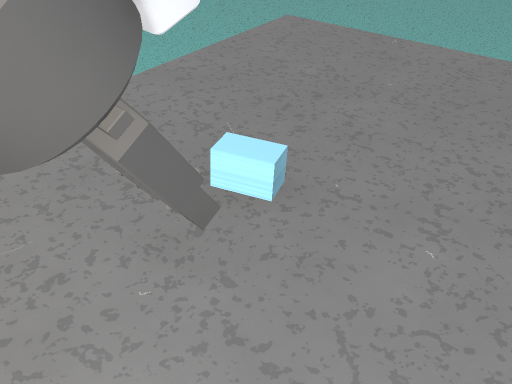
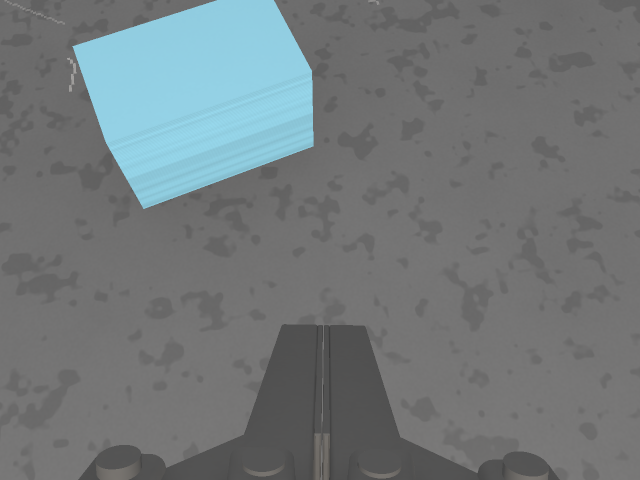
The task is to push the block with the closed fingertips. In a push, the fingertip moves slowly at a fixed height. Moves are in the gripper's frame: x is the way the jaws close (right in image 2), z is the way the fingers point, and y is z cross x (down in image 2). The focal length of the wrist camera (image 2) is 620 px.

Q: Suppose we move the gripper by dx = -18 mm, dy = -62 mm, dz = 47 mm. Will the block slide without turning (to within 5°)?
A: No.
